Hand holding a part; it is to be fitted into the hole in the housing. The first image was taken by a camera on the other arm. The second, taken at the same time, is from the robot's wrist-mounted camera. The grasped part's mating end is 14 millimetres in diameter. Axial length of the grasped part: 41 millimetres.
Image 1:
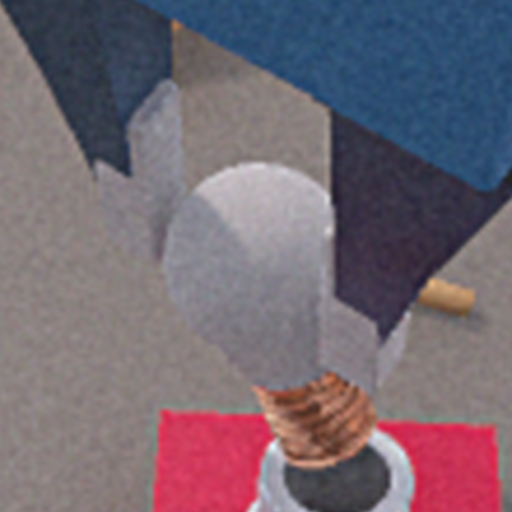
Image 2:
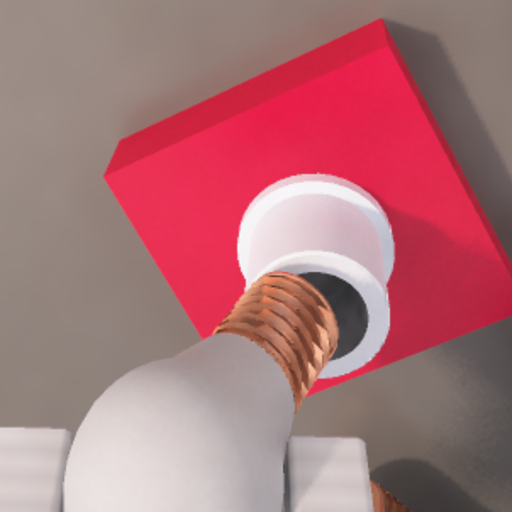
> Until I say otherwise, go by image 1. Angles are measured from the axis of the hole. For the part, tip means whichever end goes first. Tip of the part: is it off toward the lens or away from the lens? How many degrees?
Toward the lens, 9°
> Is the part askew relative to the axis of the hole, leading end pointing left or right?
Right
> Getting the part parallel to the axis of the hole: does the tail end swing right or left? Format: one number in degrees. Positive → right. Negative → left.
23
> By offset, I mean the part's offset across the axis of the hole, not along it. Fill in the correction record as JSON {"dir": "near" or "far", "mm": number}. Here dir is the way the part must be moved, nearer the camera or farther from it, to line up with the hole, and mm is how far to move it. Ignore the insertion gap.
{"dir": "near", "mm": 4}
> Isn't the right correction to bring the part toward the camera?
Yes
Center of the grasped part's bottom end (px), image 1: (329, 436)
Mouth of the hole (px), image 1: (337, 475)
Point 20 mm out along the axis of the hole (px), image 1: (350, 375)
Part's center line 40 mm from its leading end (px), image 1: (227, 186)
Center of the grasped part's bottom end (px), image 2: (294, 315)
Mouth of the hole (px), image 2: (316, 317)
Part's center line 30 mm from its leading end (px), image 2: (169, 488)
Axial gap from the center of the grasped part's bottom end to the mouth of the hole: 3 mm
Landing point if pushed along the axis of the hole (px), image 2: (294, 298)
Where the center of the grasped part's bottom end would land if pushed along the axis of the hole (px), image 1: (327, 452)
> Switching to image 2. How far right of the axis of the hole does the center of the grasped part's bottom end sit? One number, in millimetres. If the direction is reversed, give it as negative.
-3
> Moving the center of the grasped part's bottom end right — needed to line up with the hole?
Yes
